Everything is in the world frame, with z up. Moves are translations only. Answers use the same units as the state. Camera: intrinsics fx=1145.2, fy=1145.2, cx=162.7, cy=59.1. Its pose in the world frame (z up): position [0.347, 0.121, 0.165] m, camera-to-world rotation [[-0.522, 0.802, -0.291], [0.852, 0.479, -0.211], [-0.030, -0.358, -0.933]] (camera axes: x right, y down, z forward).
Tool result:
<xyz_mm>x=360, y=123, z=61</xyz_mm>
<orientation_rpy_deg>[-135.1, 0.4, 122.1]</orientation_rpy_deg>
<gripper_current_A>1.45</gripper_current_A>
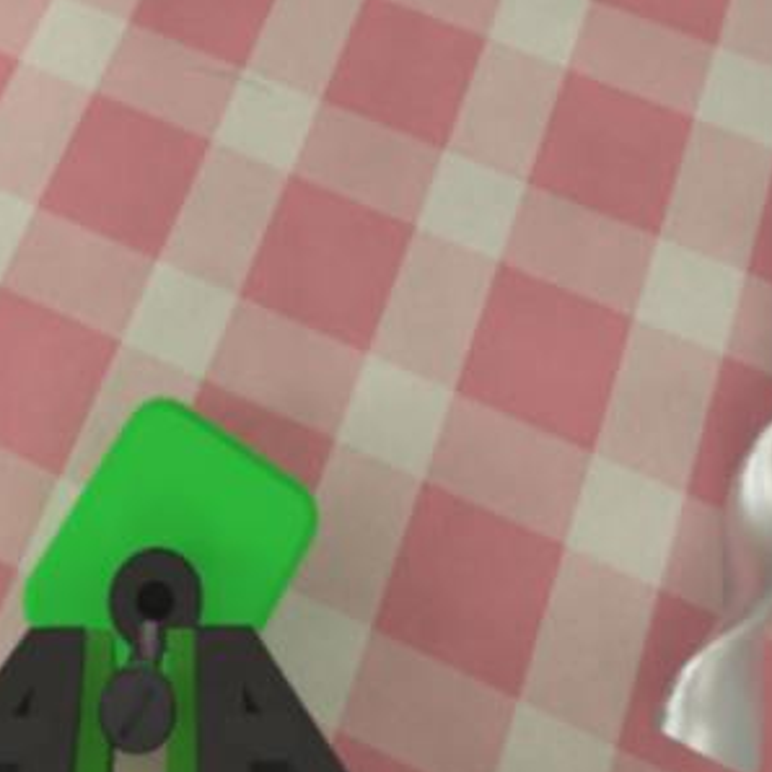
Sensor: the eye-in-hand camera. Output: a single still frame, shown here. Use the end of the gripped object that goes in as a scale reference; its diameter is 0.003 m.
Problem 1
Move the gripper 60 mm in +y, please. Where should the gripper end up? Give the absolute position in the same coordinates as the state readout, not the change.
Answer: x=360, y=183, z=61
